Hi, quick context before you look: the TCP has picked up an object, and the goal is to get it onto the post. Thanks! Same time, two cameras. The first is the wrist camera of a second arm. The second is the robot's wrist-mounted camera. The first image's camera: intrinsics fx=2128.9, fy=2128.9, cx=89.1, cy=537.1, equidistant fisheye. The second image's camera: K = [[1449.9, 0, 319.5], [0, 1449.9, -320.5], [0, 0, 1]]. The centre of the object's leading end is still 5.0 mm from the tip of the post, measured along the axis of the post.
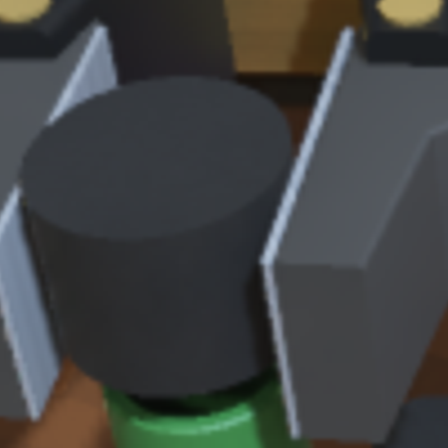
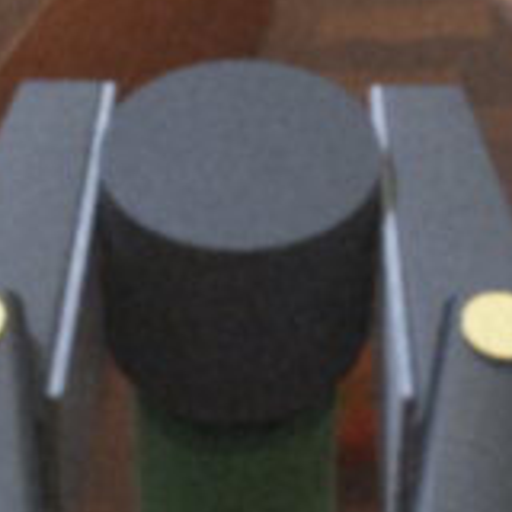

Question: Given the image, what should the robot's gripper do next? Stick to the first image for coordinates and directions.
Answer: It's lined up and straight, so slide it straight on.
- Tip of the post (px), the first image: (197,362)
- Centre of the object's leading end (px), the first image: (187,312)
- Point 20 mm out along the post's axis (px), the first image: (153,146)
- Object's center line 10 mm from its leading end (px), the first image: (165,204)
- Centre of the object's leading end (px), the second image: (237,313)
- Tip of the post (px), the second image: (237,367)
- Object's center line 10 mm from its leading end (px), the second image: (239,199)
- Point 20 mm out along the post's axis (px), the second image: (240,140)
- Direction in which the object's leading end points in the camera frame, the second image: [-0.03, 0.93, 0.36]
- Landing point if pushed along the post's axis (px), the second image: (237,366)
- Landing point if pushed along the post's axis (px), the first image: (197,363)
